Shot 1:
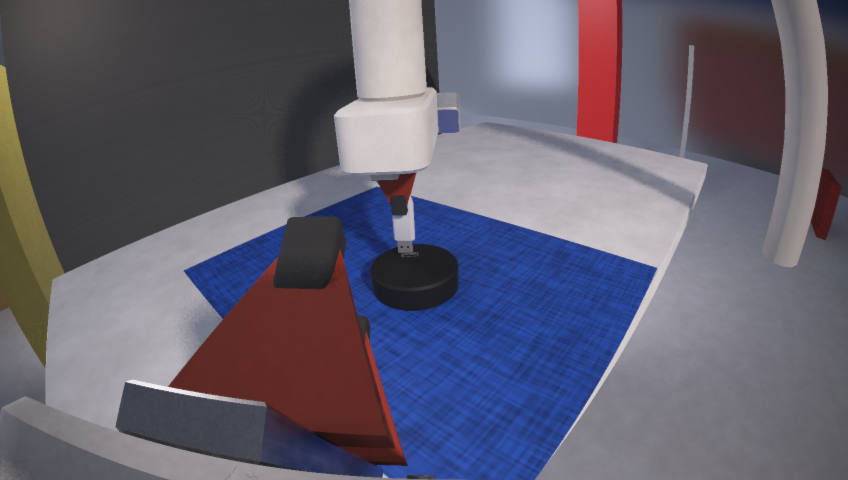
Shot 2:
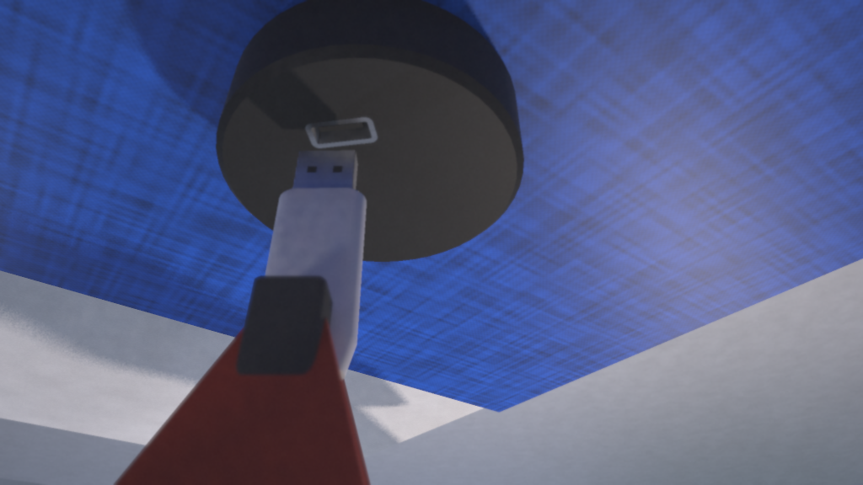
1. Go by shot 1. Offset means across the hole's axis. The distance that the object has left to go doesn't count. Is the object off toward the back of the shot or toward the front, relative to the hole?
Toward the front
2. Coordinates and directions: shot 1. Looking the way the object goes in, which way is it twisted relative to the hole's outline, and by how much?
Clockwise, 8°
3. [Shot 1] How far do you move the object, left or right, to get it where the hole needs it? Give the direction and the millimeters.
3.1 mm right
